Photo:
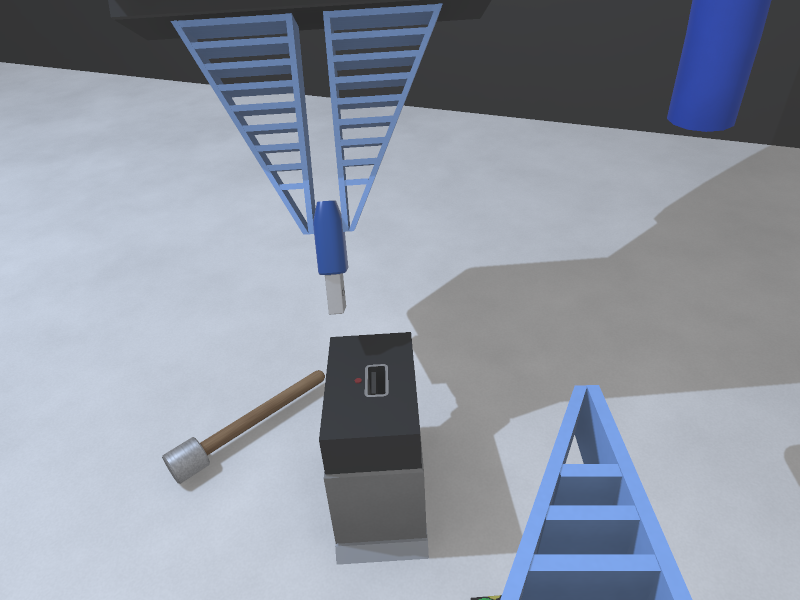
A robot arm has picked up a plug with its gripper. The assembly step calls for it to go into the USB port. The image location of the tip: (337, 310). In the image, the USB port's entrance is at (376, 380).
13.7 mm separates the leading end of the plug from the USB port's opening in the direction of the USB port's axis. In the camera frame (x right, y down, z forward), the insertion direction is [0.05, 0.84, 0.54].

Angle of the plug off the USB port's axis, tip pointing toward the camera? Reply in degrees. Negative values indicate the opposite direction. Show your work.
If it were straight, the plug would be seen about 57° from end-on
It's seen about 80° from end-on
Its back end leans 80 - 57 = 23° away from the camera, so its tip points toward the camera
So: 23
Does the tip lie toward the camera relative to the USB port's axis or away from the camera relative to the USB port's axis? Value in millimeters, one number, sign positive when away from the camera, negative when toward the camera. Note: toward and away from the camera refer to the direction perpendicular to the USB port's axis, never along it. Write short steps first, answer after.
Tip at (337, 310), USB port at (376, 380)
Gap along the axis ≈ 13.7 mm
Pushed straight in, it lands at (342, 346)
Its miss has a component of 37.7 px away from the camera
Scale that way ≈ 2.04 px/mm
Offset = 37.7 / 2.04 = 18.5 mm
So: 18.5
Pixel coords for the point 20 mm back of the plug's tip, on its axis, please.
(331, 245)
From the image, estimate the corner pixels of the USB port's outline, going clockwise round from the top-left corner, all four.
(367, 366), (385, 365), (385, 394), (367, 395)
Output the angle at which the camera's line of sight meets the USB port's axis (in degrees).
50
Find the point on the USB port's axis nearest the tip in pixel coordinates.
(372, 342)
